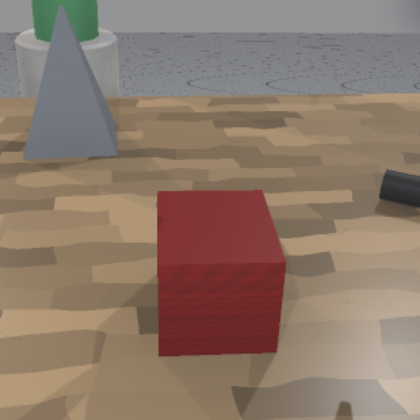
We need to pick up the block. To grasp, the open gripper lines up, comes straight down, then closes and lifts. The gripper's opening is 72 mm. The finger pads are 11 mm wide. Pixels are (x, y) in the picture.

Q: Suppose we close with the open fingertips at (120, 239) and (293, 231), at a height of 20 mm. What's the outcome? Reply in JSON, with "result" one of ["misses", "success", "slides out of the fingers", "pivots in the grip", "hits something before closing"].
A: {"result": "success"}
